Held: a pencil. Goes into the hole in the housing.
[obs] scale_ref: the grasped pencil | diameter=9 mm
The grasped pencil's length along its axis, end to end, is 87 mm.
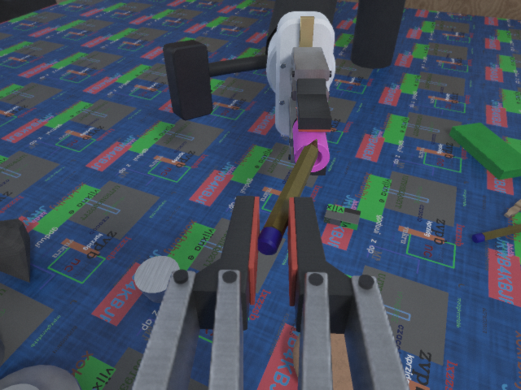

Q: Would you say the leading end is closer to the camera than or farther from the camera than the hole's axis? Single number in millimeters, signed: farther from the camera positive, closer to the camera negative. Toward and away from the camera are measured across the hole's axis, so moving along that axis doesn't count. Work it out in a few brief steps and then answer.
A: Leading end at (316, 139), hole at (312, 158)
Gap along the axis ≈ 10.0 mm
Pushed straight in, it lands at (315, 131)
Its miss has a component of 26.4 px closer to the camera
Scale that way ≈ 1.43 px/mm
Offset = 26.4 / 1.43 = 18.5 mm
Answer: -18.5
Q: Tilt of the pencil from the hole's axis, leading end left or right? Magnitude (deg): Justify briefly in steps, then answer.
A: Leading end at (316, 139)
50 mm back along its center line: (291, 191)
If it were straight, that would be at (325, 195)
The difference has a component of 32.4 px left
At about 2.2 px/mm, that's 32.4 / 2.2 = 14.7 mm
Its back end leans asin(14.7 / 50) = 17° that way, so its leading end points right
Answer: Right, 17°
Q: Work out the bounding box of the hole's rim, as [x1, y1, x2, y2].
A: [302, 149, 321, 166]
